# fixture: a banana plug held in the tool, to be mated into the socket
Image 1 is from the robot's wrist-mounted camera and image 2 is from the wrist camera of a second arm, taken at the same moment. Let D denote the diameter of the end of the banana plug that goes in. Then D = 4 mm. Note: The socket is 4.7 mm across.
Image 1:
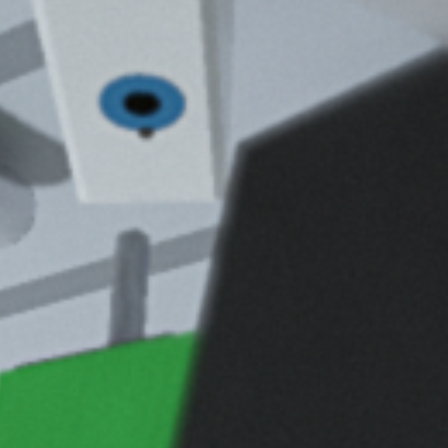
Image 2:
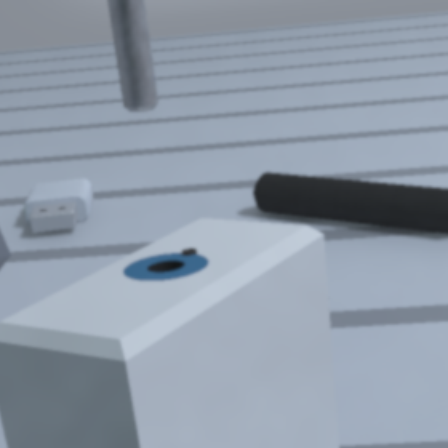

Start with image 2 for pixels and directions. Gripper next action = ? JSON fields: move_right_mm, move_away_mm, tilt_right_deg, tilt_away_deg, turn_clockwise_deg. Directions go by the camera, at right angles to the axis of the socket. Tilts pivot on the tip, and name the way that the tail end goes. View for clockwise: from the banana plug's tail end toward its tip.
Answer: {"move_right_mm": 0.2, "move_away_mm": 0.1, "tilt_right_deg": 0, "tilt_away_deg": 0, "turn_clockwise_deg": 0}

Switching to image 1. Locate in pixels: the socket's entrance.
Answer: [142, 103]

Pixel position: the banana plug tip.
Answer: [133, 235]

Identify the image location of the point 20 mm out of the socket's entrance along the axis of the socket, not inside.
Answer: [131, 246]

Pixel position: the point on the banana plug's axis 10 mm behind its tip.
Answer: [127, 312]

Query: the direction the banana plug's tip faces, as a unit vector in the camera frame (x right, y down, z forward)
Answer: [0.07, -0.92, 0.39]

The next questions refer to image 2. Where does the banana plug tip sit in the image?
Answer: [141, 109]

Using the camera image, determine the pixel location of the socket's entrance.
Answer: [166, 266]

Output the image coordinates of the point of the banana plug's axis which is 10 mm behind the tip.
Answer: [128, 16]

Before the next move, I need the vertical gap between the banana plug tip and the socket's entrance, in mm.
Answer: 19 mm

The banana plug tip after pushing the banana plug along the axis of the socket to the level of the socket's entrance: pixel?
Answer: [164, 267]

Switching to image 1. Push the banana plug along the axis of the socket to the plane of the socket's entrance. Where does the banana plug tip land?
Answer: [142, 102]
